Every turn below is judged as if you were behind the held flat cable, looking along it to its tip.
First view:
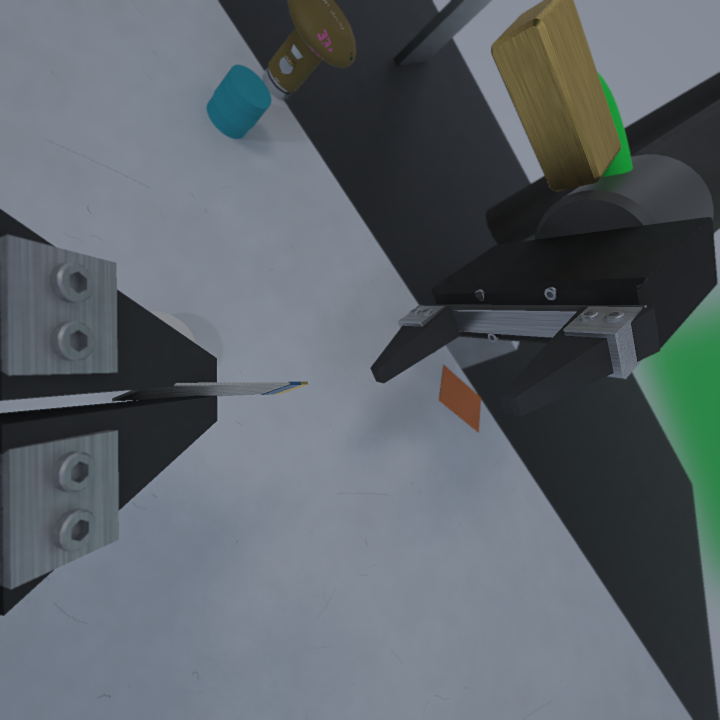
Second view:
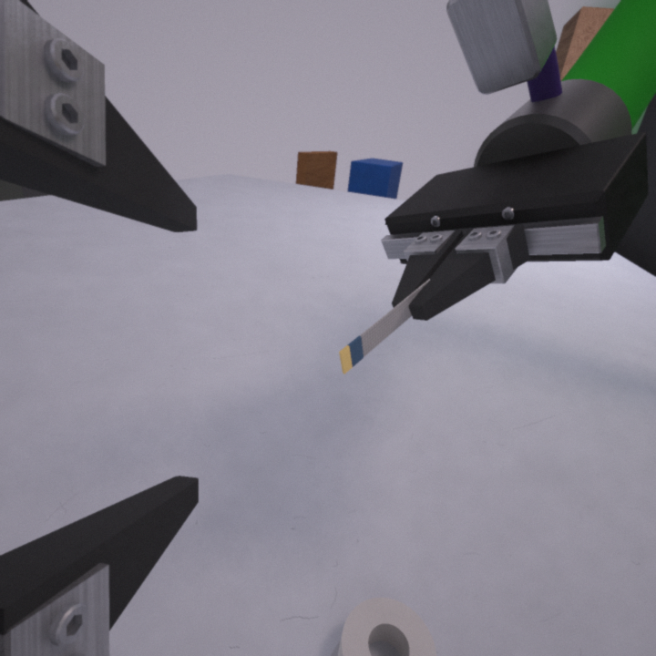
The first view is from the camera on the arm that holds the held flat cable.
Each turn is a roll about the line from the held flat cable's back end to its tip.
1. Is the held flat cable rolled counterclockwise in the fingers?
yes

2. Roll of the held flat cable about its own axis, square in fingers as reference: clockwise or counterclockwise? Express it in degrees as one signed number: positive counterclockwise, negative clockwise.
18

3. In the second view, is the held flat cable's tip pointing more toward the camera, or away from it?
toward
